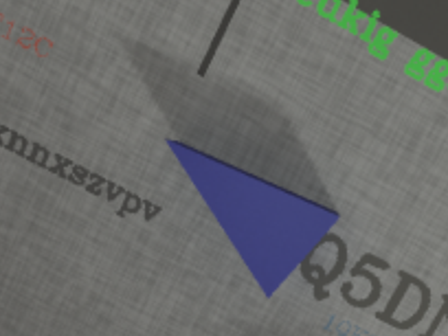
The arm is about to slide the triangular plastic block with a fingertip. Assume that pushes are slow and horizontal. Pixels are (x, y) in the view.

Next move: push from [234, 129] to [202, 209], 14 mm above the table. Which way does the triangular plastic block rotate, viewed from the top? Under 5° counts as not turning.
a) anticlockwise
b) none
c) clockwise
a
